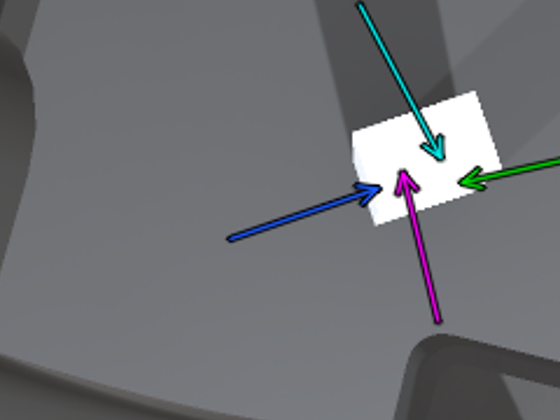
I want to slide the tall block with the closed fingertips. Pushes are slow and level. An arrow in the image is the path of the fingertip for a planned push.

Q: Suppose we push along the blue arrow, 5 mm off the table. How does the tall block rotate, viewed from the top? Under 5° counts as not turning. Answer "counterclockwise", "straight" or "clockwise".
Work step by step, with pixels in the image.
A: The push goes from [229, 239] to [377, 188].
In the image, it goes mostly right.
The center of mass is at [419, 164]. Projected to the push's height, it's at [415, 174].
The push's line passes through the center of mass.
Pushing right, through the center of mass, slides it with almost no turn.
Answer: straight
